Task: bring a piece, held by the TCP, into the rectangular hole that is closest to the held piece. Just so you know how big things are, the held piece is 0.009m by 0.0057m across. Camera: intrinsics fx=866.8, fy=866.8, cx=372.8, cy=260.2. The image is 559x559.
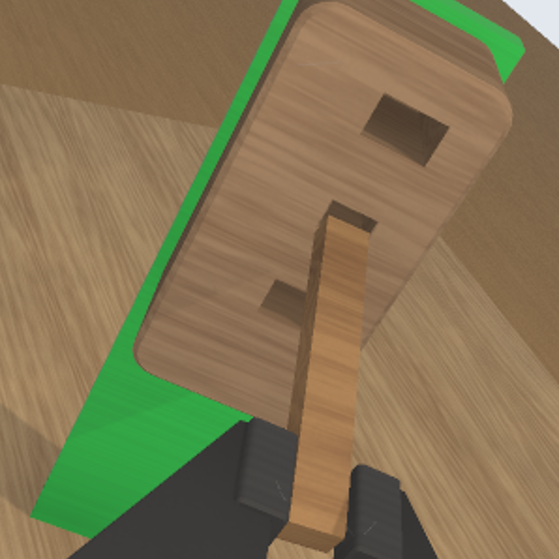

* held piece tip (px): (341, 232)
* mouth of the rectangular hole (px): (347, 225)
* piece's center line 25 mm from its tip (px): (330, 332)
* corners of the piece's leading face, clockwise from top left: (328, 214), (369, 233), (355, 250), (314, 232)
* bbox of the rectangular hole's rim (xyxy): [317, 201, 377, 248]
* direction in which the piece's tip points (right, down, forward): [0.05, -0.72, 0.69]
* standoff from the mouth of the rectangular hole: 4.8 mm
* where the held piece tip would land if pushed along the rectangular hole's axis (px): (342, 221)
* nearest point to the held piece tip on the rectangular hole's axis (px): (346, 236)
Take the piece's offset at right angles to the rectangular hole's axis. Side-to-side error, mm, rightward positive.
-1.0 mm
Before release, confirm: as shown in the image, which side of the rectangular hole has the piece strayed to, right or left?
Left
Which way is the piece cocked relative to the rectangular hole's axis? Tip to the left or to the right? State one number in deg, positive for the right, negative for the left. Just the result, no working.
1.2
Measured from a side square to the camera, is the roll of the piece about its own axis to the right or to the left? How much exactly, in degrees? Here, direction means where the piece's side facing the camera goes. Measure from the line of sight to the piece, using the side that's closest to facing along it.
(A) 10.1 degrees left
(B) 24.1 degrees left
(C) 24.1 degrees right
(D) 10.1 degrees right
C
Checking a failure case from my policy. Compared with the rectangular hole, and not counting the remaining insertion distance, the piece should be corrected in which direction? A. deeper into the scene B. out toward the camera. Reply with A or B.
A
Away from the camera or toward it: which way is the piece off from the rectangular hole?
toward
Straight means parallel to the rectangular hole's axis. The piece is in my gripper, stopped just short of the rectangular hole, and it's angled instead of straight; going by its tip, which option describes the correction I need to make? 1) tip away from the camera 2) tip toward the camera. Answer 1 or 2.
1
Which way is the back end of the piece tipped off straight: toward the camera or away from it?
The back end is tipped away from the camera.
